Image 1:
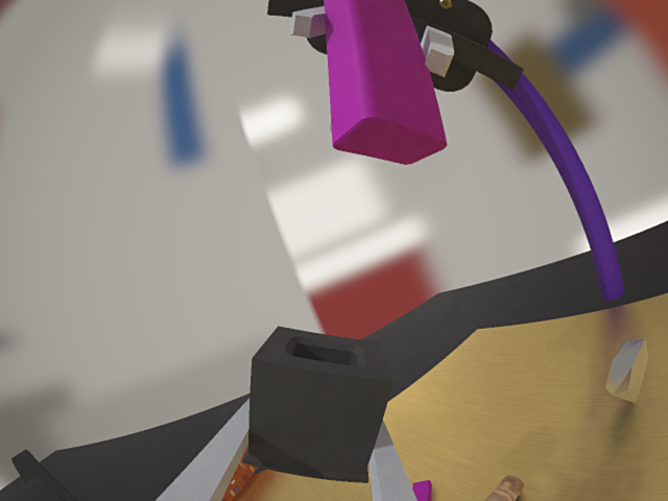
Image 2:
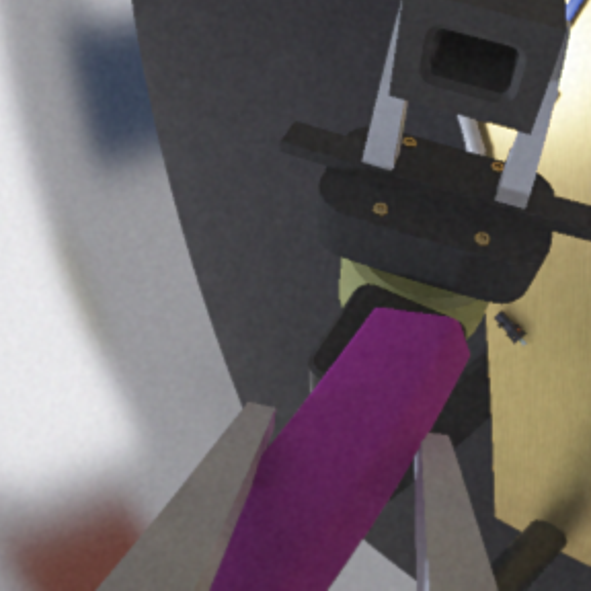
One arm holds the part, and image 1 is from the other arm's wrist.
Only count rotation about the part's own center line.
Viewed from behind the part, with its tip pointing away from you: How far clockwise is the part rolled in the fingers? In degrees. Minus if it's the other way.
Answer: -28
